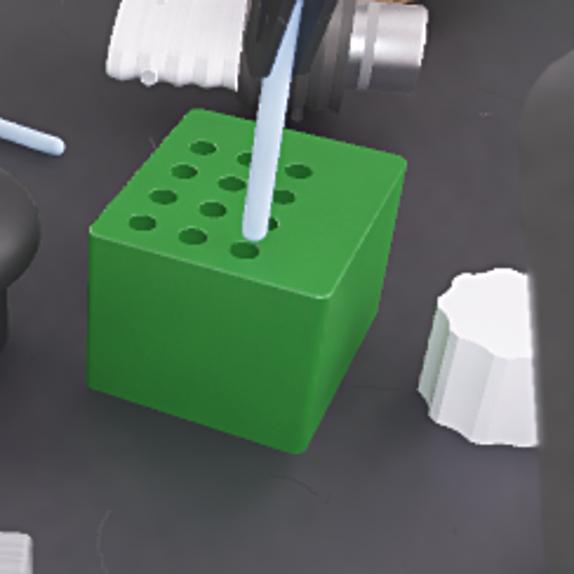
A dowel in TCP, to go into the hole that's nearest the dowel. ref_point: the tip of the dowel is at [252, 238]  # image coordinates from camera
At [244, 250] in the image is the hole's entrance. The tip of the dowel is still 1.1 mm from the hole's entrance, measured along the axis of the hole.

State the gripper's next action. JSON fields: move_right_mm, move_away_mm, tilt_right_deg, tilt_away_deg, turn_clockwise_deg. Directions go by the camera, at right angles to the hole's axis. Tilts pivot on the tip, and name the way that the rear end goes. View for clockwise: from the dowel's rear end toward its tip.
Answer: {"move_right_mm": -1.3, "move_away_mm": -2.4, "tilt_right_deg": -1, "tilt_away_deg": 4, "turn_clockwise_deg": 0}
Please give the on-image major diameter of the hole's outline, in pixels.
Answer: 30 px
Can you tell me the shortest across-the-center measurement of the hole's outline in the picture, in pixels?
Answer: 17 px
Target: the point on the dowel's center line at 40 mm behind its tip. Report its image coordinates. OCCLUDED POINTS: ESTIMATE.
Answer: [280, 52]
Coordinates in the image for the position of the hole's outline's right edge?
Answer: [259, 251]
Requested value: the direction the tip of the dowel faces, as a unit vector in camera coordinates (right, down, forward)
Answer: [0.00, 0.71, 0.70]
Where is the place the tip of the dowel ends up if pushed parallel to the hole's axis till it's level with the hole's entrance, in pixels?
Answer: [252, 243]
